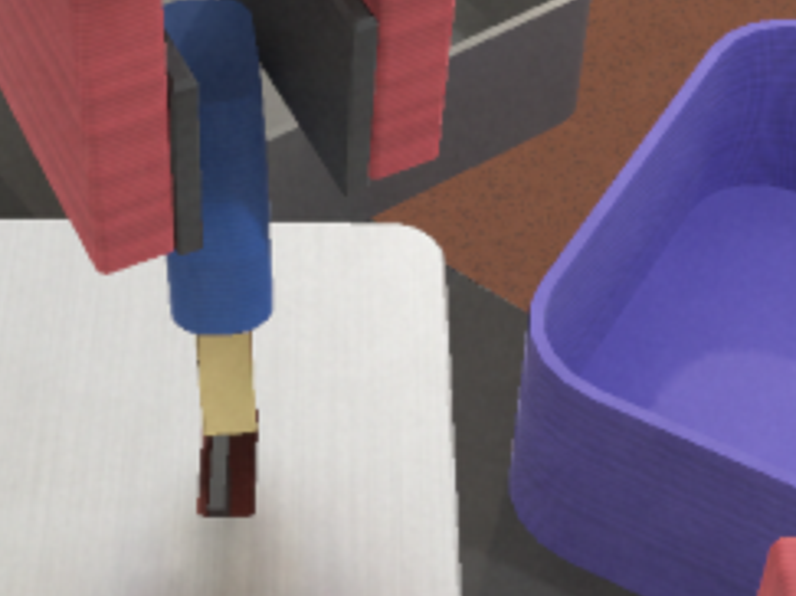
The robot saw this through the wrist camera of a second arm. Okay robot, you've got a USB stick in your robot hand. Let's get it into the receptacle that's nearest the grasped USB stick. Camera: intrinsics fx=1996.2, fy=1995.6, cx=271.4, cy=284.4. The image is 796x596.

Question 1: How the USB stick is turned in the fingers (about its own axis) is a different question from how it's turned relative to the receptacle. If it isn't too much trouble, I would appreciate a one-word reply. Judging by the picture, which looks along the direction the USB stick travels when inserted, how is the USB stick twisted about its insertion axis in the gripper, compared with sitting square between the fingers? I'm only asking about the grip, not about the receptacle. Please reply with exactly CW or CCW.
CW
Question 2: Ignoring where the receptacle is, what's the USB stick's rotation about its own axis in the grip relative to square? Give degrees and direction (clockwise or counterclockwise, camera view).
19° clockwise
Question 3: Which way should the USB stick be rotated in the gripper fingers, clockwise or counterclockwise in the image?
Counterclockwise
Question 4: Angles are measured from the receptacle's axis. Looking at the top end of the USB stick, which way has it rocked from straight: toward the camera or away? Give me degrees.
Away from the camera, 11°
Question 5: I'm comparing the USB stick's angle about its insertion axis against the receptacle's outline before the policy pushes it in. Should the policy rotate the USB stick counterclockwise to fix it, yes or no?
No.
